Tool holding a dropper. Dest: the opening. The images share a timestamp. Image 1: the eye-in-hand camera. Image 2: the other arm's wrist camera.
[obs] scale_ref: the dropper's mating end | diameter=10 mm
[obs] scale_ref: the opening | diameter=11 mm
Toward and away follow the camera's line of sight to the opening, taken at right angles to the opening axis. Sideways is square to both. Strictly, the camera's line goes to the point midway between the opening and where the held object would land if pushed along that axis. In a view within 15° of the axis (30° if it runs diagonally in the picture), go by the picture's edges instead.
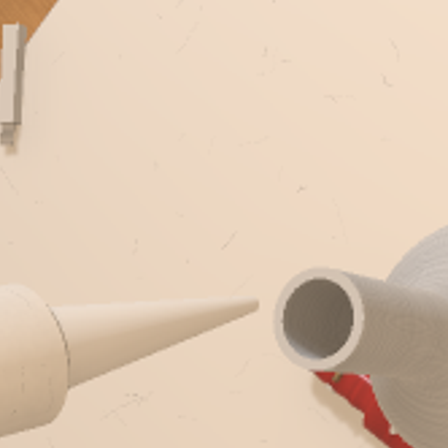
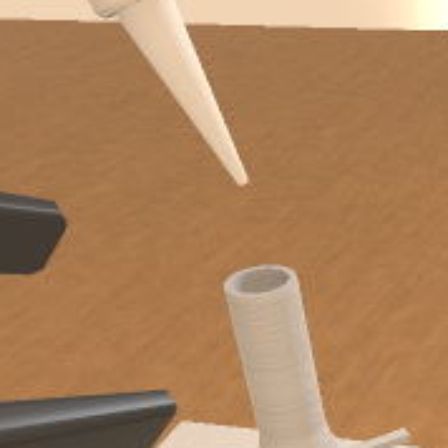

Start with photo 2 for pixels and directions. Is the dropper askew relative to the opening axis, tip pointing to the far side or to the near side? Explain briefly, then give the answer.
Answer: If it were straight, the dropper would be seen about 71° from end-on
It's seen about 84° from end-on
Its rear end leans 84 - 71 = 13° to the far side, so its tip points to the near side
Answer: near side

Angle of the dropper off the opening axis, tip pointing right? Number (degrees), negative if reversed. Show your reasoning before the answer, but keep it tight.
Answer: Tip at (243, 183)
30 mm back along its center line: (154, 22)
If it were straight, that would be at (206, 12)
The difference has a component of 54.8 px left
At about 6.22 px/mm, that's 54.8 / 6.22 = 8.8 mm
Its rear end leans asin(8.8 / 30) = 17° that way, so its tip points right
Answer: 17
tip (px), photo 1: (253, 303)
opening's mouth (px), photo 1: (317, 319)
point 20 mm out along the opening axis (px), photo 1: (243, 307)
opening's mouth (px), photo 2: (260, 280)
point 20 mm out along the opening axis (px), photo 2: (239, 183)
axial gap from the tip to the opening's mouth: 20.3 mm
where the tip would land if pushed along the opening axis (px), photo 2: (265, 282)
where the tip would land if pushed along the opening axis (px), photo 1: (328, 315)
